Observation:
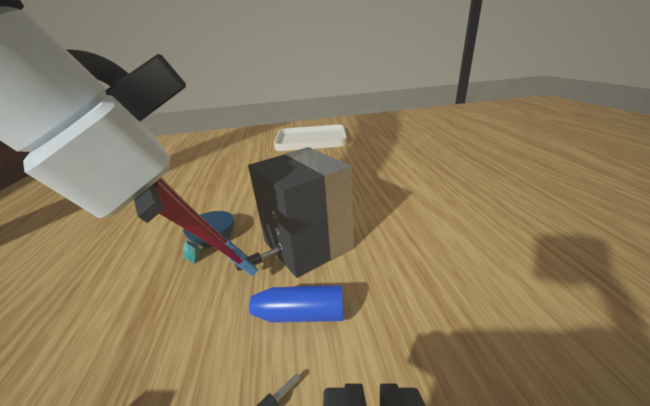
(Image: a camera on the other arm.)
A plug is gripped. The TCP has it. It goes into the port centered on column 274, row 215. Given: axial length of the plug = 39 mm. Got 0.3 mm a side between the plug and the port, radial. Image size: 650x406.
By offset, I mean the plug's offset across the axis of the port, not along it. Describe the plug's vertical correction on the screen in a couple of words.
Move it up
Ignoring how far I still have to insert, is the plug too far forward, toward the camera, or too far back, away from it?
It's too far back.
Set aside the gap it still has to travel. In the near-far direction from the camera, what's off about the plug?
It's too far from the camera.
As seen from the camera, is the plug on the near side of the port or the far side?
far
